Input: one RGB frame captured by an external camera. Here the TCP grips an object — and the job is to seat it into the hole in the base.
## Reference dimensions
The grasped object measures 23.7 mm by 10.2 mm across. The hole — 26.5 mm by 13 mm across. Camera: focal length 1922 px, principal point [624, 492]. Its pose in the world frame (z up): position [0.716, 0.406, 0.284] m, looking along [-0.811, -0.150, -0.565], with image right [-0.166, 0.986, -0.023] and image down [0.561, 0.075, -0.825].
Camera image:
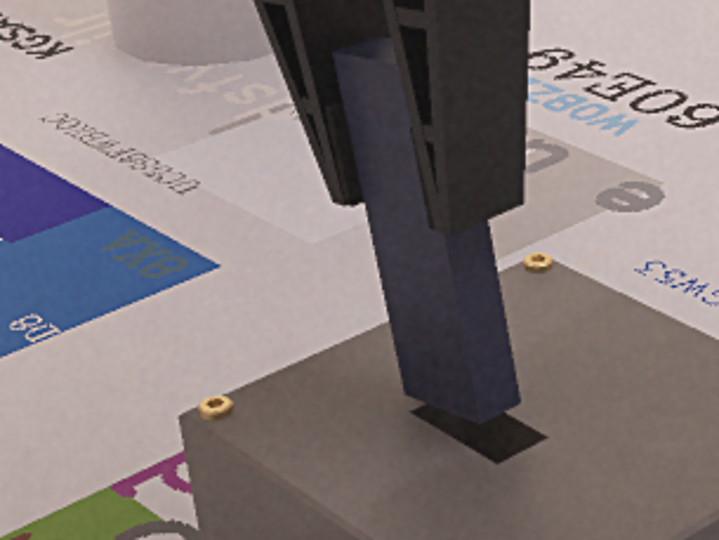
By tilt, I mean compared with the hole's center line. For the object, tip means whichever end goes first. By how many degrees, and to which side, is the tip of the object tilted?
6° to the right

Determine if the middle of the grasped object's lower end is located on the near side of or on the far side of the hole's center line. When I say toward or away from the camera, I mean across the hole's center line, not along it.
far side

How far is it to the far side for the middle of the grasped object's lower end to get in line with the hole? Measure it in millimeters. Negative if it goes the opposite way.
-3.7

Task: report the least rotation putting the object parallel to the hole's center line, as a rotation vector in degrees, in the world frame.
[-7, 5, 0]

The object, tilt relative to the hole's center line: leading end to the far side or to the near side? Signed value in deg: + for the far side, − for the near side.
-7

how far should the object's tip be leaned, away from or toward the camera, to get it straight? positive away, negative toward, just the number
+7°

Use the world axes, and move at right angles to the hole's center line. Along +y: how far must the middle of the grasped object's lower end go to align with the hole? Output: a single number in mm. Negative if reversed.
3.6

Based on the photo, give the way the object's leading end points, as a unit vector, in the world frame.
[0.08, 0.13, -0.99]

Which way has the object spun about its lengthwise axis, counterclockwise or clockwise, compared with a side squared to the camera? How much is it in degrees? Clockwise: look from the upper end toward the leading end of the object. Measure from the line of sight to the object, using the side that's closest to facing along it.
34° counterclockwise

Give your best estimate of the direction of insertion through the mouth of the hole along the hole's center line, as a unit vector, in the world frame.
[0.00, 0.00, -1.00]

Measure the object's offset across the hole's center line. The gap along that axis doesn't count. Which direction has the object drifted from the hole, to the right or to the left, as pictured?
It has drifted to the left.

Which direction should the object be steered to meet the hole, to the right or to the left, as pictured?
It should be steered to the right.

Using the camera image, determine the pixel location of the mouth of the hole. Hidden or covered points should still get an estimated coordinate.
[478, 424]

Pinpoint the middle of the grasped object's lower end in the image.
[462, 399]

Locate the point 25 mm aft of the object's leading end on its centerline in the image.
[438, 279]

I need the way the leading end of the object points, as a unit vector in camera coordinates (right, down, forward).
[0.13, 0.87, 0.47]

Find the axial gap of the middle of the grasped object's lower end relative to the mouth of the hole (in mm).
3.8

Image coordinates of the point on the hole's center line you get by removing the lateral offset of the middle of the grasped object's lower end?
[477, 408]

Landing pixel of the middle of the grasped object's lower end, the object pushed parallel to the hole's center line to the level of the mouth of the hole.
[463, 415]

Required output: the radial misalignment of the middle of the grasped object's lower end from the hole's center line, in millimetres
4.6
